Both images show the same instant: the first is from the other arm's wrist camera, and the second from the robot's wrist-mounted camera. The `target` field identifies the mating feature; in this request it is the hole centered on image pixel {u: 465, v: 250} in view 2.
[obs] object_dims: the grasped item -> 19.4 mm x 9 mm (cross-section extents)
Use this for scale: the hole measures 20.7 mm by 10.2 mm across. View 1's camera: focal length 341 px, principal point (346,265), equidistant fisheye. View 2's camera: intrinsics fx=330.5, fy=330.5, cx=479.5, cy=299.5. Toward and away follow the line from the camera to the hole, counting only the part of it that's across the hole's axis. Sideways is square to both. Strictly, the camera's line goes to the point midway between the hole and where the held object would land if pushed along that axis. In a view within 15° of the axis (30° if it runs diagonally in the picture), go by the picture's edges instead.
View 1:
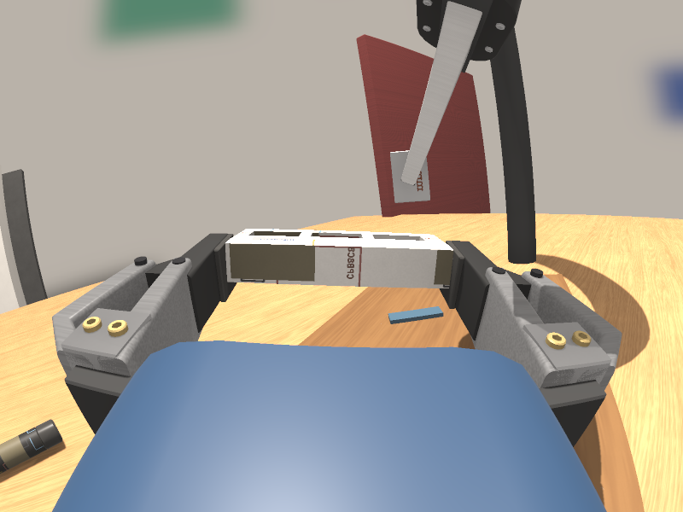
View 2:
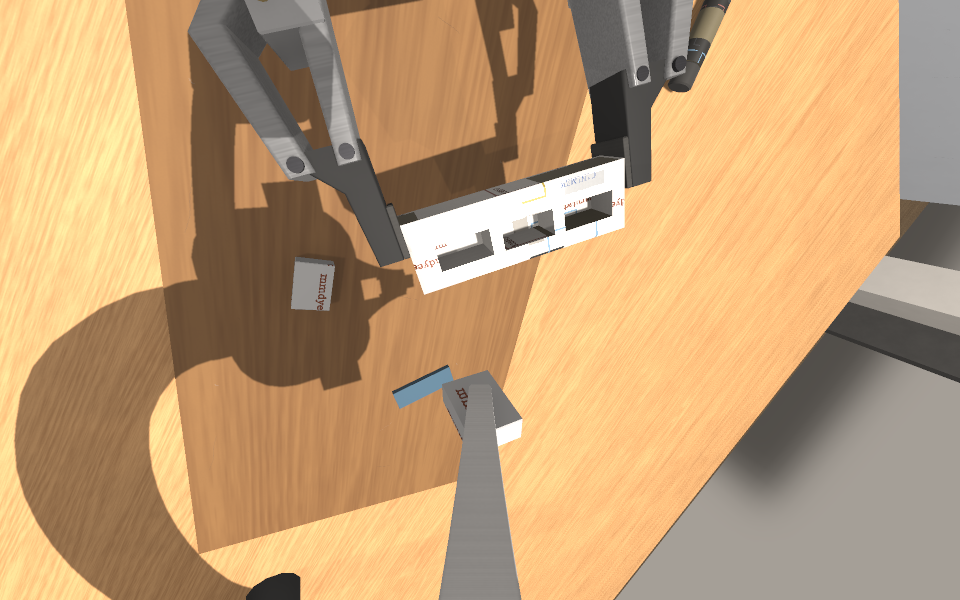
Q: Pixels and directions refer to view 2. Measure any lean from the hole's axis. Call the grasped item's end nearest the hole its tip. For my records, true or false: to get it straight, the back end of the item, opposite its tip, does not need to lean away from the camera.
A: True
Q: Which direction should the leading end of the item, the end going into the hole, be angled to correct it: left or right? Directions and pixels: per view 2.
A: right
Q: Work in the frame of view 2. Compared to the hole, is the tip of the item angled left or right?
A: Left.
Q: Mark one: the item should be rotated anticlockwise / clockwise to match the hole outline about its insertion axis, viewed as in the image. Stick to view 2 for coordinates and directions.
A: anticlockwise
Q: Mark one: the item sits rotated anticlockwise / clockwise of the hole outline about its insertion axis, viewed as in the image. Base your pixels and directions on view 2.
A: clockwise
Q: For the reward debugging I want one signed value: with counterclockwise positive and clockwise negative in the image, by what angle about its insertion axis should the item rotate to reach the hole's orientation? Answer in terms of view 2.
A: 12°
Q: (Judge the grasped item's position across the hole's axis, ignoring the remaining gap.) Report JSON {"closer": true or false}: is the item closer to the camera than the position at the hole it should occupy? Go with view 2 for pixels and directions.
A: {"closer": false}
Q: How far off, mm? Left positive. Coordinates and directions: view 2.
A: 22.7 mm
